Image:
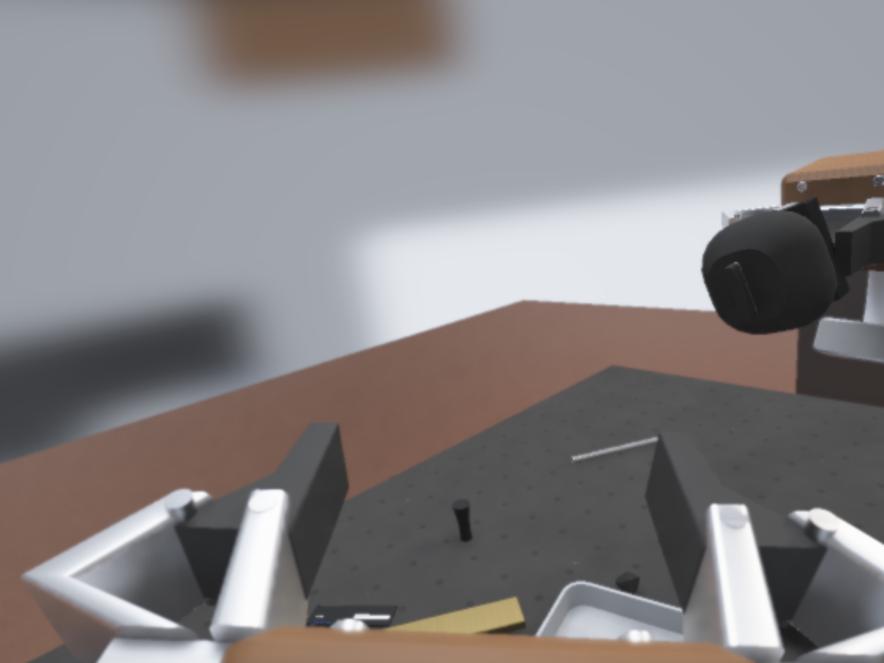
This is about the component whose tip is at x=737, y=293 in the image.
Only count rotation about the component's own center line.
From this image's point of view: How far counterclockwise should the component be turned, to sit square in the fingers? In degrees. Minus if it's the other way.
-19
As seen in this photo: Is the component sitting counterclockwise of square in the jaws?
Yes
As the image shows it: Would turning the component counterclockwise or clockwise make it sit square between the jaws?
Clockwise
